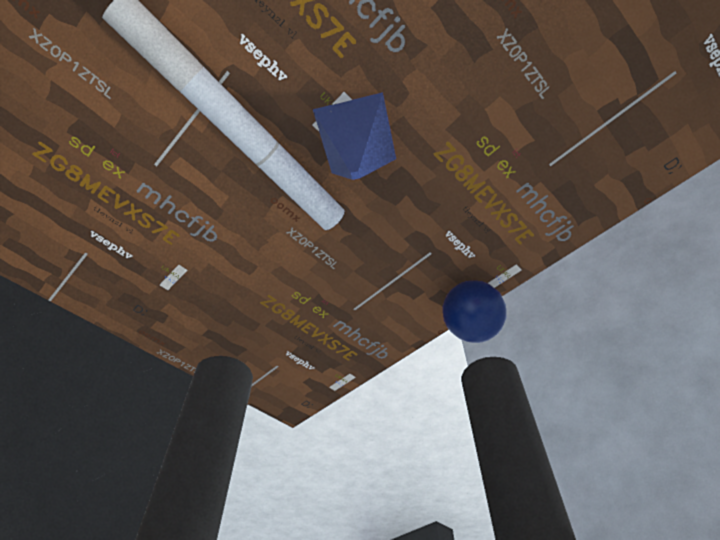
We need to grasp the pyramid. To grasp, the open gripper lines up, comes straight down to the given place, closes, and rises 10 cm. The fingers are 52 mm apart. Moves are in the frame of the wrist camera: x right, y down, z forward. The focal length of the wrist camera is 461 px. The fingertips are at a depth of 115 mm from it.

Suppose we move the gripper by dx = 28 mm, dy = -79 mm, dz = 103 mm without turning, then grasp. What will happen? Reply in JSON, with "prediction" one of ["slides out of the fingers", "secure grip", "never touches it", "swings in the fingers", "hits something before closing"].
{"prediction": "hits something before closing"}

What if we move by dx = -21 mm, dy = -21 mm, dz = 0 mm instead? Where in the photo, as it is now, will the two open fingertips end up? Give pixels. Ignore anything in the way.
(167, 289) and (375, 290)

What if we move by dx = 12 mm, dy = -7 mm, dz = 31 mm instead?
(313, 330) and (476, 330)
